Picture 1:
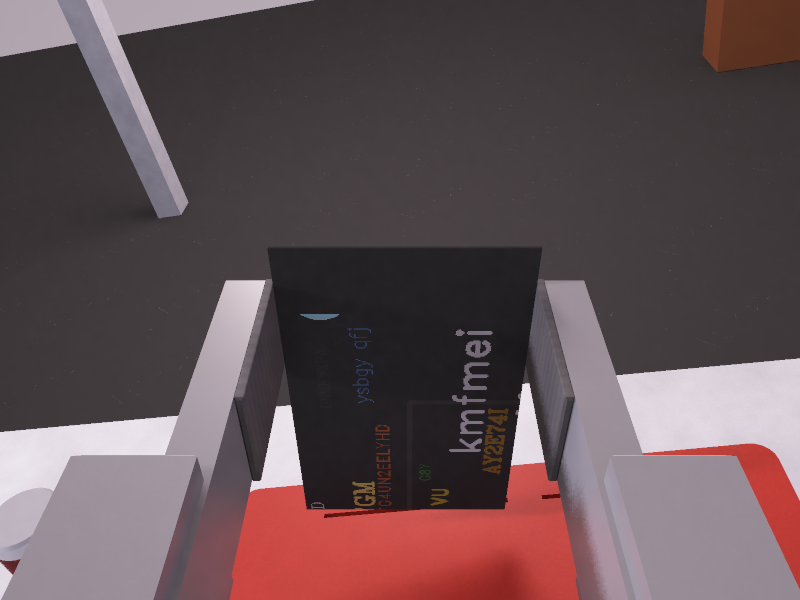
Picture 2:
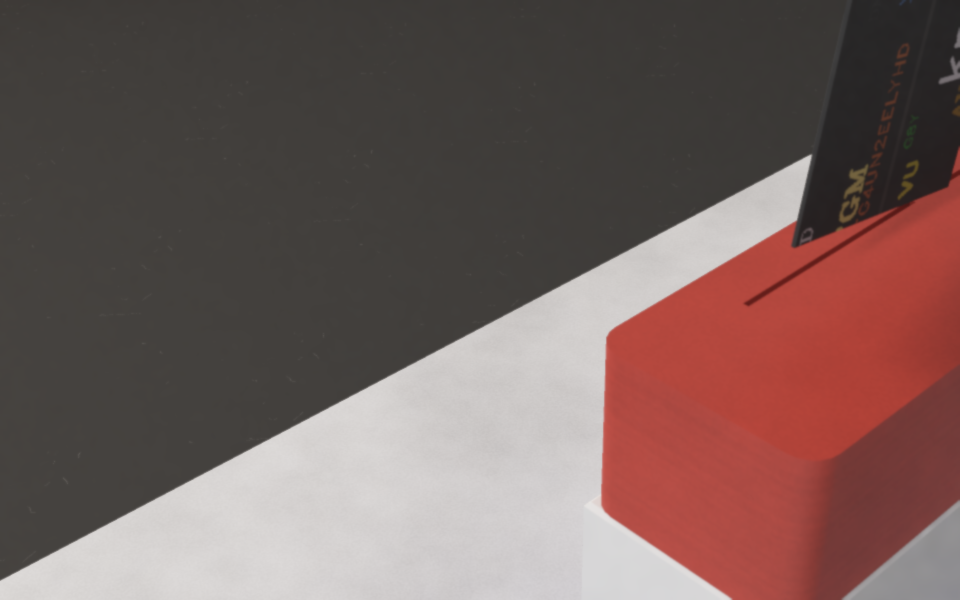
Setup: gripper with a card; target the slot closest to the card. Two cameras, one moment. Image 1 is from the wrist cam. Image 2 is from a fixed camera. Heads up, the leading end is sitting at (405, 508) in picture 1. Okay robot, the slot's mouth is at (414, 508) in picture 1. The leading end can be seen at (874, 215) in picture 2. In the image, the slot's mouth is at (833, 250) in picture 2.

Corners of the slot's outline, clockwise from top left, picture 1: (327, 513), (504, 498), (504, 502), (327, 517)
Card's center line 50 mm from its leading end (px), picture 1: (405, 377)
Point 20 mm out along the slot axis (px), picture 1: (401, 465)
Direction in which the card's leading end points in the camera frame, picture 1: [0.00, 0.79, 0.61]
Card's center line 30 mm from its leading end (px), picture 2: (913, 63)
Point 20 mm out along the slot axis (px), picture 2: (845, 160)
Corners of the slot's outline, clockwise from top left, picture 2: (745, 301), (907, 201), (913, 203), (751, 304)
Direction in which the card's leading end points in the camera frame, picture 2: [-0.11, 0.88, 0.46]
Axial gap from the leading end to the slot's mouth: 11.4 mm
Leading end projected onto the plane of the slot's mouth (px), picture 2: (866, 266)
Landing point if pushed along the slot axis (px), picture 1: (412, 532)

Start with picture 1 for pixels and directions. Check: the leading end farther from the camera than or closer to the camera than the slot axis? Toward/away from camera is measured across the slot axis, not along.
Closer

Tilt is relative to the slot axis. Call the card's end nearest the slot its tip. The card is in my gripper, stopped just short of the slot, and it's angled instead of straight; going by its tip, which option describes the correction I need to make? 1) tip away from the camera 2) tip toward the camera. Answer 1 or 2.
2

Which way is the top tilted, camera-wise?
Toward the camera.

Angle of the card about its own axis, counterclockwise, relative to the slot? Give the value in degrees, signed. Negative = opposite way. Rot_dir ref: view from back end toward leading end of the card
1

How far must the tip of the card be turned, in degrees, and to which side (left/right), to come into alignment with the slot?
10 degrees, right

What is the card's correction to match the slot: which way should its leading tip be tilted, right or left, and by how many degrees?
Right, 10 degrees

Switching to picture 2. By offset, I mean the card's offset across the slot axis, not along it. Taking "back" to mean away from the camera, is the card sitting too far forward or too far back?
too far forward

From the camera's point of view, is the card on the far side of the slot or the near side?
The near side
